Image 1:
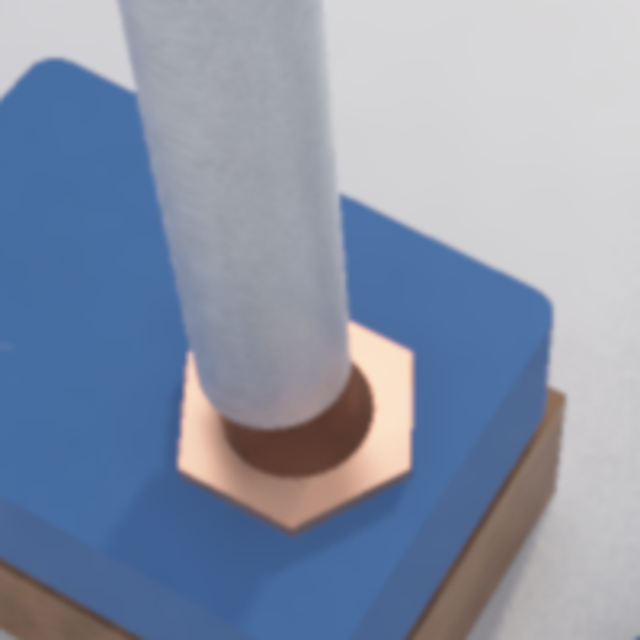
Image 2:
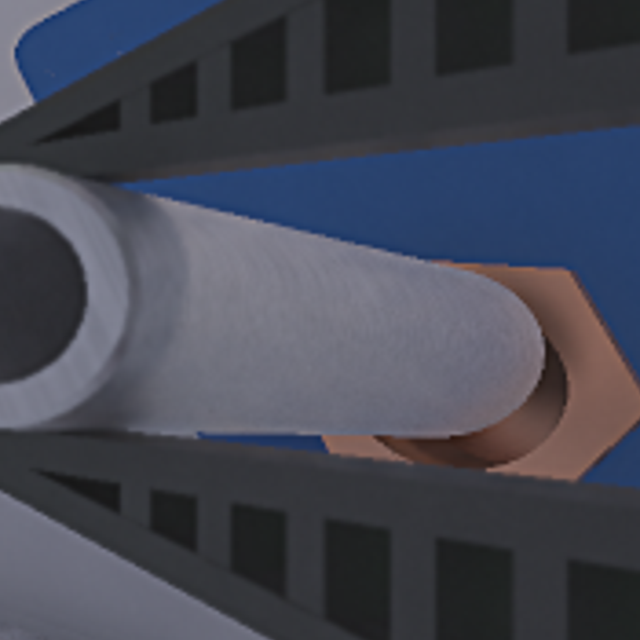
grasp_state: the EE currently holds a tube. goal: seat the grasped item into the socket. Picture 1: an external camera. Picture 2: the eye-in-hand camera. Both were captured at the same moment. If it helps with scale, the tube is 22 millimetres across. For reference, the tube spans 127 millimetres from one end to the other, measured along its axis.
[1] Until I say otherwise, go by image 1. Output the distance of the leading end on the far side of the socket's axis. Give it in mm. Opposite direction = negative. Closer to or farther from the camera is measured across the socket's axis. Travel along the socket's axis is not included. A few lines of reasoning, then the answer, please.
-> Image 1: leading end at (273, 360), socket at (297, 409)
Image 2: leading end at (430, 351), socket at (455, 386)
Let g be the gap along the axis, d the offset away from image 1's camera, and s the offset to the right in image 1
s ≈ -2.4 mm
In image 1 it looks 7.3 mm out along the axis: 0.48 g + 0.88 d + 0.01 s = 7.3
In image 2 it looks 2.1 mm out along the axis: 0.23 g - 0.47 d - 0.85 s = 2.1
Solving: g = 8.2 mm, d = 3.9 mm
=> 3.9
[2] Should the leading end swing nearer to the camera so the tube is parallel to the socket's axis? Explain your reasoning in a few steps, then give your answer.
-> Leading end at (273, 360)
50 mm back along its center line: (241, 140)
If it were straight, that would be at (240, 152)
The difference has a component of 11.8 px further from the camera
At about 6.74 px/mm, that's 11.8 / 6.74 = 1.8 mm
Its rear end leans asin(1.8 / 50) = 2° that way, so its leading end points nearer to the camera
=> No
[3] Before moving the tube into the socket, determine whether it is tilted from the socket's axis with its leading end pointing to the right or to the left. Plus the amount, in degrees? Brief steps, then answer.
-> Leading end at (273, 360)
50 mm back along its center line: (241, 140)
If it were straight, that would be at (240, 152)
The difference has a component of 2.7 px to the right
At about 8.46 px/mm, that's 2.7 / 8.46 = 0.3 mm
Its rear end leans asin(0.3 / 50) = 0° that way
=> 0°
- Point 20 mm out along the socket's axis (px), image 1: (287, 339)
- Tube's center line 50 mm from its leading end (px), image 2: (300, 335)
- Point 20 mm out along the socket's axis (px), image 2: (405, 386)
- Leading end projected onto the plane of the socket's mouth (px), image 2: (450, 352)
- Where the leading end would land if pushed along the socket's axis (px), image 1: (277, 388)
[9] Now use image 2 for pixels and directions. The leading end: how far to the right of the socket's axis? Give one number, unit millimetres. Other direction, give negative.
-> -0.3
